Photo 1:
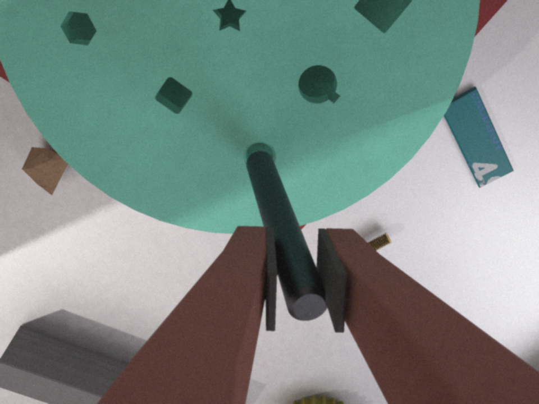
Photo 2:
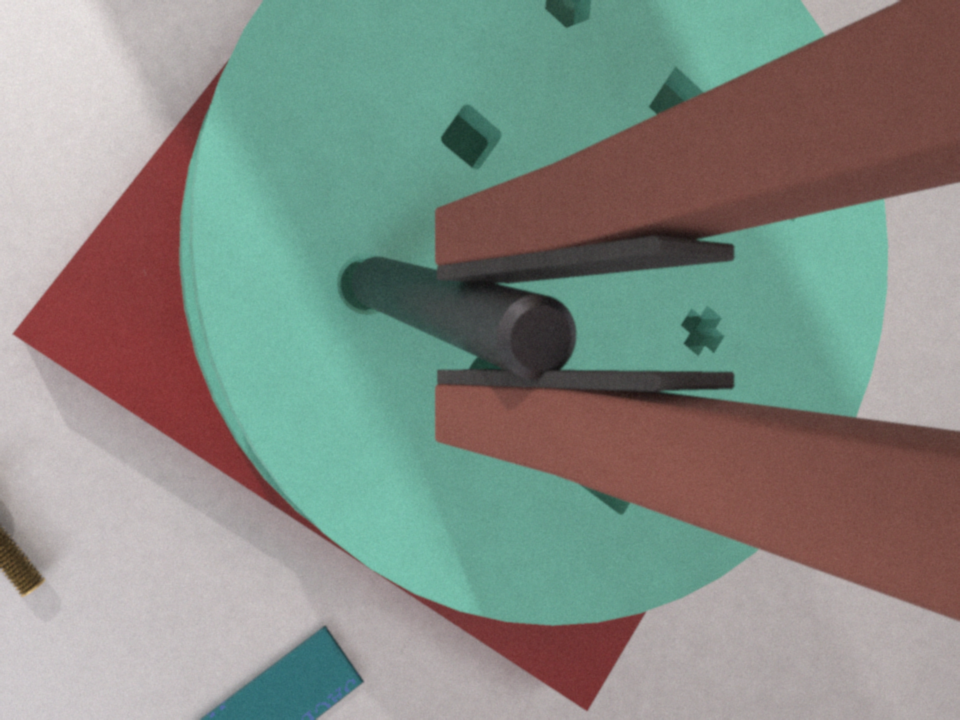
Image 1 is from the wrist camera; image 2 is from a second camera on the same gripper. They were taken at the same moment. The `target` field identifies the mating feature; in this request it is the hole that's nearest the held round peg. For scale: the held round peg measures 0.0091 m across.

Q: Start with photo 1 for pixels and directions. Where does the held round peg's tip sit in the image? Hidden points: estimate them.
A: (259, 162)
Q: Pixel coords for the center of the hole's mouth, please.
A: (259, 156)
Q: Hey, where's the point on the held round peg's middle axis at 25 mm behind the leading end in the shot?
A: (271, 196)
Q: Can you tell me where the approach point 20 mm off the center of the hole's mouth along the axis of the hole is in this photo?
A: (258, 180)
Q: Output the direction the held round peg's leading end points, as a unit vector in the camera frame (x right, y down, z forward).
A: [-0.15, -0.46, 0.88]
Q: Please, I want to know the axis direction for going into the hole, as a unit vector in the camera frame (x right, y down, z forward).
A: [0.00, -0.44, 0.90]
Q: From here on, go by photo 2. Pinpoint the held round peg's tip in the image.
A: (376, 281)
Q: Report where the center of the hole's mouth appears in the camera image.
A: (367, 284)
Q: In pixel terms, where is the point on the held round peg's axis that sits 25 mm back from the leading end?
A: (412, 294)
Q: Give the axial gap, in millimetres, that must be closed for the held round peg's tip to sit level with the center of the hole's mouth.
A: 5.9 mm
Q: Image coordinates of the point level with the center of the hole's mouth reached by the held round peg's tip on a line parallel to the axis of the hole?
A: (368, 284)
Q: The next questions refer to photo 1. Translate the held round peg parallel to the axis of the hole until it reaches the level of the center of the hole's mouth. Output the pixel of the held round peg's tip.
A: (259, 155)
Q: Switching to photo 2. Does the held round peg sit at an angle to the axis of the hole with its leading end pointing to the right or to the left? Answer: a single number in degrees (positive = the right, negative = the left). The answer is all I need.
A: +1.2
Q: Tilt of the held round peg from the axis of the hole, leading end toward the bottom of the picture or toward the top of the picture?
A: up
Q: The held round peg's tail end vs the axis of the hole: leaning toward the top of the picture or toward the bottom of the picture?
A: down
